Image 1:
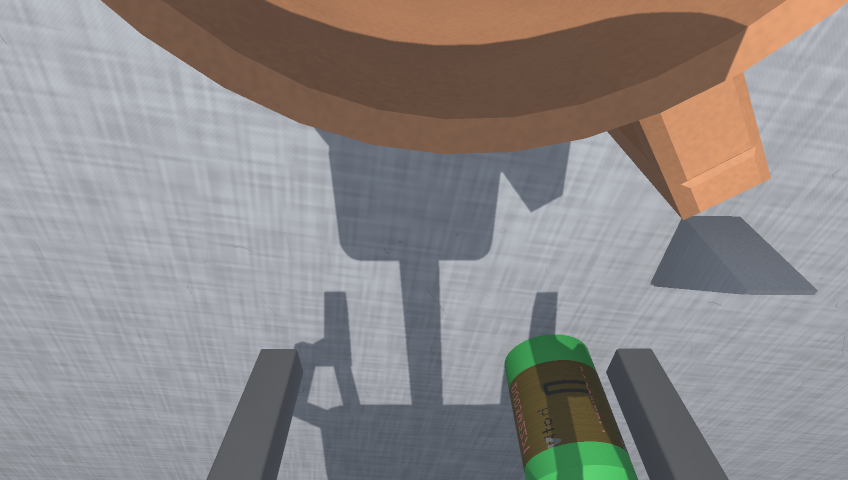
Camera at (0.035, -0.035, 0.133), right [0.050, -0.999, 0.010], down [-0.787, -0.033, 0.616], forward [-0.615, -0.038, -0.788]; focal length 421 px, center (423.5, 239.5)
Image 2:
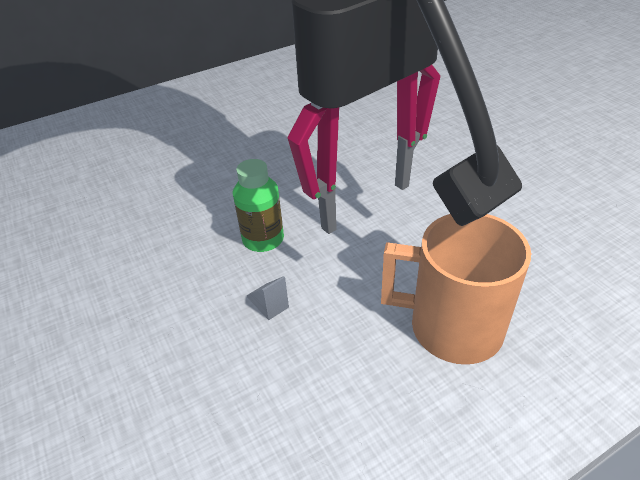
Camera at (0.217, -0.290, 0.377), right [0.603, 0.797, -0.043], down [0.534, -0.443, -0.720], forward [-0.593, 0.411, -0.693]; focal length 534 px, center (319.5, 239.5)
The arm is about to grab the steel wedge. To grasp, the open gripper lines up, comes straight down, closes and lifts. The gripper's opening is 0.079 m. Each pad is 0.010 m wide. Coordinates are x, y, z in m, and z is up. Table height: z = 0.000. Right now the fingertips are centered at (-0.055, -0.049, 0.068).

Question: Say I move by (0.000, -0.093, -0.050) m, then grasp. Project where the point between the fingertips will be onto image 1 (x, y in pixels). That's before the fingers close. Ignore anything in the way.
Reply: (705, 248)

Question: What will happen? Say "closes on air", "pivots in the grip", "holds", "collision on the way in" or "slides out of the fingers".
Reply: holds
